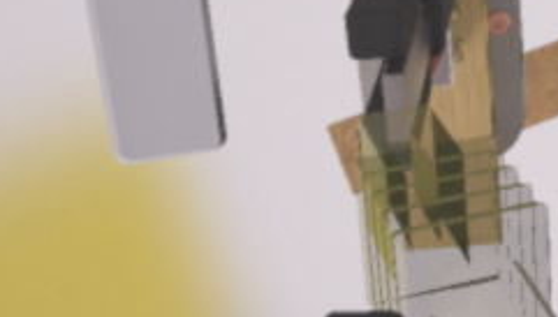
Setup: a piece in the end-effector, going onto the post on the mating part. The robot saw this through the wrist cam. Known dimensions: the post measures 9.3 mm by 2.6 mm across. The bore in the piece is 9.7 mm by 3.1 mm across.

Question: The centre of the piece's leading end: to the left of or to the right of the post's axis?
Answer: Right
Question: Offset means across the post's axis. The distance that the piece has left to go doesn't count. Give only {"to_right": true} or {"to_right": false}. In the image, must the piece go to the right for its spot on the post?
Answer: {"to_right": false}
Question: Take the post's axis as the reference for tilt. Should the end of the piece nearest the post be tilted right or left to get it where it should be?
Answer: right
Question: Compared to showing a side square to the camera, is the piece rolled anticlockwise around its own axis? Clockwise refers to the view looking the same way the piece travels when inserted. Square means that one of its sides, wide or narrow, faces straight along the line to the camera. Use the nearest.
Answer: No
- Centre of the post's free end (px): (395,109)
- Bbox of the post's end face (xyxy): [381, 74, 409, 143]
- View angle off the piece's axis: 28 degrees
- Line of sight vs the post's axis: 23 degrees
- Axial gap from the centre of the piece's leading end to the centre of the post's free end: 16.7 mm
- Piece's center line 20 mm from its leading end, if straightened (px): (377,256)
